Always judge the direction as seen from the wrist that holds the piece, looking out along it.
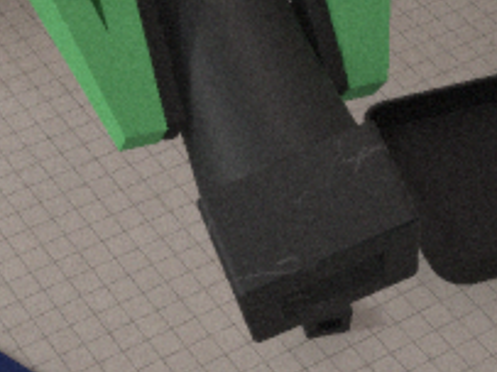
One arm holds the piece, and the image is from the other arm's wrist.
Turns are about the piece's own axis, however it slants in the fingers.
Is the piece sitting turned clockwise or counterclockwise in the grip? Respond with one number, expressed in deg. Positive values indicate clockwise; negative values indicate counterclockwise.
18
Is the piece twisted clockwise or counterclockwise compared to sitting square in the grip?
clockwise
